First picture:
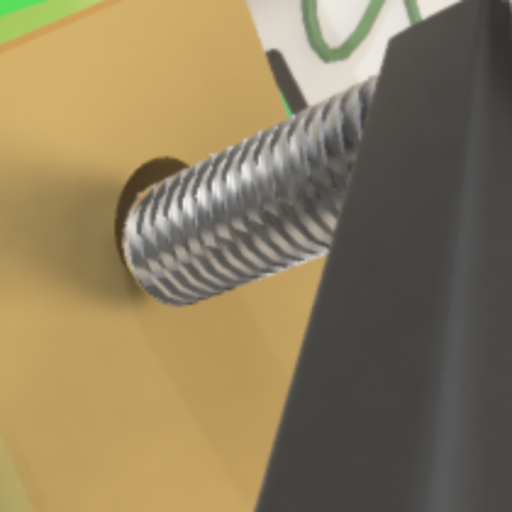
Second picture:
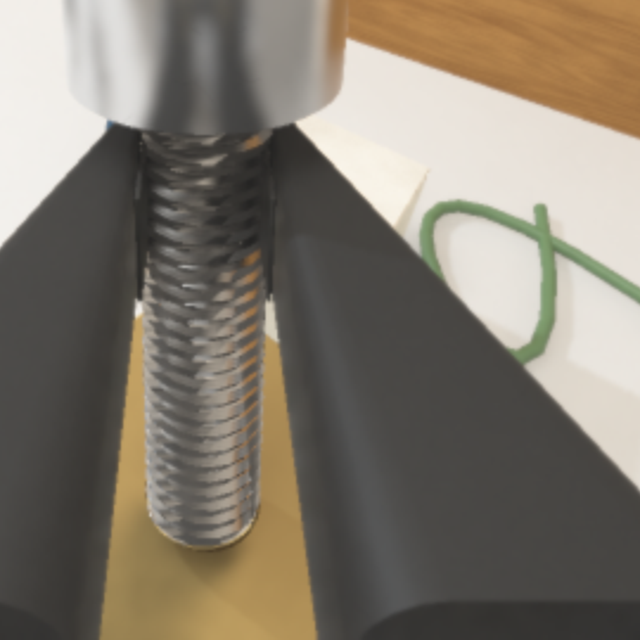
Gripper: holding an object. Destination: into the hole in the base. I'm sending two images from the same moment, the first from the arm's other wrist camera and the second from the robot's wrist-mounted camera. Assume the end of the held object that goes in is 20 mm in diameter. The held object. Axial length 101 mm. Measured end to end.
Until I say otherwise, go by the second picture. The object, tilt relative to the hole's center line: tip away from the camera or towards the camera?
towards
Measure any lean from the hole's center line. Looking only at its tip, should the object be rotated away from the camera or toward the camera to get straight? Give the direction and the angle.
Away from the camera, 7°
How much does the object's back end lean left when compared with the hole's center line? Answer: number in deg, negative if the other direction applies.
+12
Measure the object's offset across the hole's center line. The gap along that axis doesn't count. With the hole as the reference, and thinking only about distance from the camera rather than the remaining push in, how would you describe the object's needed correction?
Further from the camera
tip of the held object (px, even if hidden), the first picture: [172, 244]
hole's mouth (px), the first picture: [165, 222]
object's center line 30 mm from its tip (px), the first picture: [305, 186]
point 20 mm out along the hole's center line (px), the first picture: [259, 213]
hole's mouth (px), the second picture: [203, 492]
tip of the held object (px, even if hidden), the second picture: [203, 502]
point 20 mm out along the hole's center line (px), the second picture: [223, 425]
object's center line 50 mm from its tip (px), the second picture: [203, 263]
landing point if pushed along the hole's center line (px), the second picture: [199, 513]
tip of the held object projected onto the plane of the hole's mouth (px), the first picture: [156, 245]
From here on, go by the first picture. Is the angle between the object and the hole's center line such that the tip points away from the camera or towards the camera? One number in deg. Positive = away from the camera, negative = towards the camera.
+5
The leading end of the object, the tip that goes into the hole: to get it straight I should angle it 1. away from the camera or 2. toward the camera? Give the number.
2
